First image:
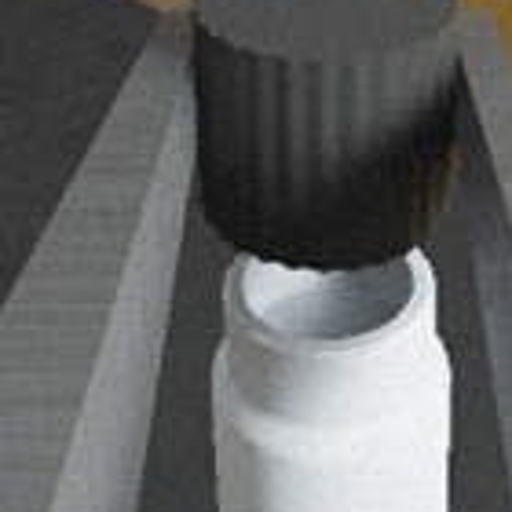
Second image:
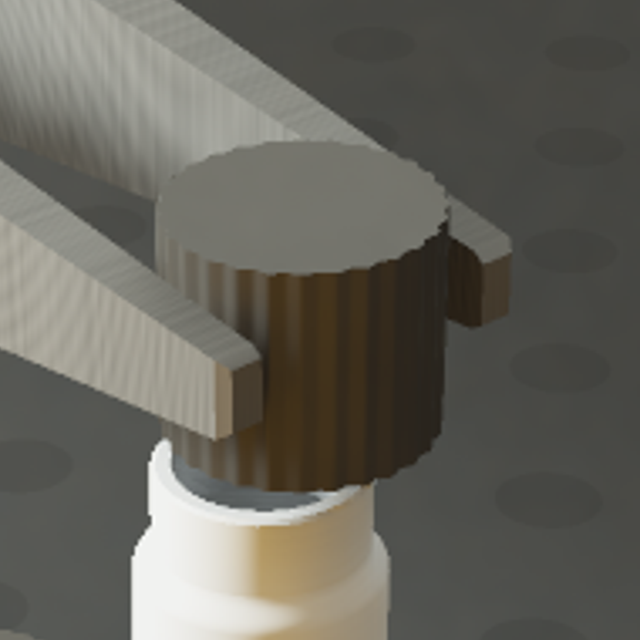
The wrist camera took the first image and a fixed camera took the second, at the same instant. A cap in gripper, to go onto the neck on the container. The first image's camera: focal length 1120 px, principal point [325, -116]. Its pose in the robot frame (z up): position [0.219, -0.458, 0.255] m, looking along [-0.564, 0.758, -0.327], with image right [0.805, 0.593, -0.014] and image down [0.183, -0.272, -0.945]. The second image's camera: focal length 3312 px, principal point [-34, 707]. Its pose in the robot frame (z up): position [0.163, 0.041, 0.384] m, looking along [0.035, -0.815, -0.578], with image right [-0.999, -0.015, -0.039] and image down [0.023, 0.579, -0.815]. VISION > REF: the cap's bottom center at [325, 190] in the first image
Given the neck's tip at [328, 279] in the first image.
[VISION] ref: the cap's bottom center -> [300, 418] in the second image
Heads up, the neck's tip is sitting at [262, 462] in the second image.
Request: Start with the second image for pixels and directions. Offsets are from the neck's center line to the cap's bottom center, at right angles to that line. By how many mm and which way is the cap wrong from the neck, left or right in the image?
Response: 5.0 mm right
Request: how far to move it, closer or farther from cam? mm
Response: farther, 5.5 mm
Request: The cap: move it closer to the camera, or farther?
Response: Farther
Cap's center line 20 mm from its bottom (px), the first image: [325, 71]
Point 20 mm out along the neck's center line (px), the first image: [326, 161]
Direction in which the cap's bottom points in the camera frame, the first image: [0.00, 0.94, 0.33]
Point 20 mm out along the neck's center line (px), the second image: [264, 334]
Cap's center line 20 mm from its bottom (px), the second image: [301, 286]
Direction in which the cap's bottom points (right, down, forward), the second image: [0.05, 0.81, 0.58]
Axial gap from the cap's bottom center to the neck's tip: 10.2 mm
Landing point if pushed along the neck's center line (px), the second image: [299, 483]
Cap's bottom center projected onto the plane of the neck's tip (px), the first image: [326, 247]
